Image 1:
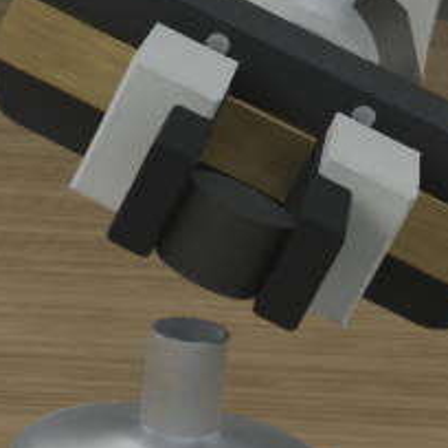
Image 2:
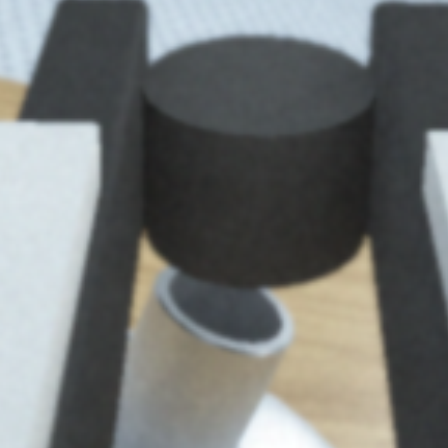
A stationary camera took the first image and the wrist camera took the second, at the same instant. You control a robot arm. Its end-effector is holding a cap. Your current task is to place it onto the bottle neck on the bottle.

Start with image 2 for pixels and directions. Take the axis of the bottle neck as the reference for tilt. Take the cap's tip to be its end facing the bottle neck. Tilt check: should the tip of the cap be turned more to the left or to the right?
left
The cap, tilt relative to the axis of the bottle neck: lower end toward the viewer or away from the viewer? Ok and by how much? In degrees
Away, 6°
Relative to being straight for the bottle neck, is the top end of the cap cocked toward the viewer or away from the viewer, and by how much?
Toward the viewer, 6°
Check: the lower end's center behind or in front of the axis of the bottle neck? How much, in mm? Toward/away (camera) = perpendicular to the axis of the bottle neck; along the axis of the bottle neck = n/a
In front, 3.3 mm
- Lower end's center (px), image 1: [204, 271]
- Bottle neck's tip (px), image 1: [190, 329]
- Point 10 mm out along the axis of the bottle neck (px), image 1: [196, 278]
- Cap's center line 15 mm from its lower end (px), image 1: [241, 200]
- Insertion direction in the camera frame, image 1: [-0.06, 0.93, 0.37]
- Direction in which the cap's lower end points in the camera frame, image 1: [-0.40, 0.83, 0.39]
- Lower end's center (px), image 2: [255, 229]
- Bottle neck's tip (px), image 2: [225, 304]
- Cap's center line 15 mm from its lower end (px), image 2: [259, 84]
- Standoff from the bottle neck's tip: 10.7 mm
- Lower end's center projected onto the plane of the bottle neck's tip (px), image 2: [215, 318]
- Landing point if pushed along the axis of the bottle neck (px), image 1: [197, 325]
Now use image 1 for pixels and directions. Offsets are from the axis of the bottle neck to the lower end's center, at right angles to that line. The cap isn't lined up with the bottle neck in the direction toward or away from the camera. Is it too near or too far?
Too far
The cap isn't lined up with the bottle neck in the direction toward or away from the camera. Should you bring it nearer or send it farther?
Nearer
